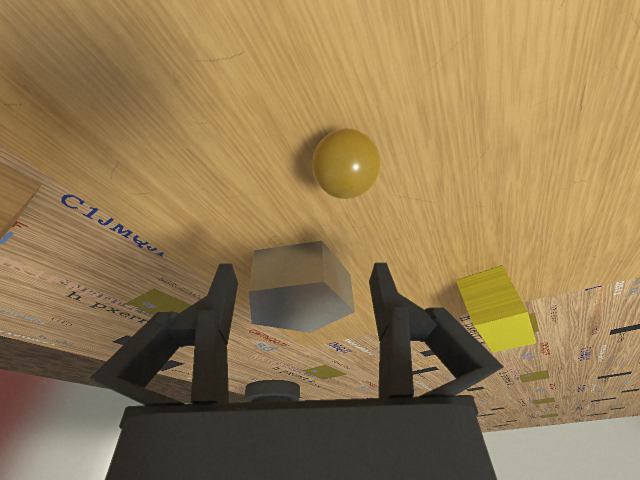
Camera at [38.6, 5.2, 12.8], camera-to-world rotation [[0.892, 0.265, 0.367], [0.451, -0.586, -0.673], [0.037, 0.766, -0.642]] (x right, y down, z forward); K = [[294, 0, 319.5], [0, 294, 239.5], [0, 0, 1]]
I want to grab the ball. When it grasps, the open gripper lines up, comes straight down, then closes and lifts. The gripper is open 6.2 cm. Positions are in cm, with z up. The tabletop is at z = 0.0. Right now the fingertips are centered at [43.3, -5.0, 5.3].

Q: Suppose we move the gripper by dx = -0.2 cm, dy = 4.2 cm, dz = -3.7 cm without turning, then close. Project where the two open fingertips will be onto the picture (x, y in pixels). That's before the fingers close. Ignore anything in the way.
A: [269, 150] and [410, 152]

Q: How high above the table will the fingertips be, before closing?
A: 1.6 cm

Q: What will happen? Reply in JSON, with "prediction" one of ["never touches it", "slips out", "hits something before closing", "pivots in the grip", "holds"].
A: {"prediction": "holds"}
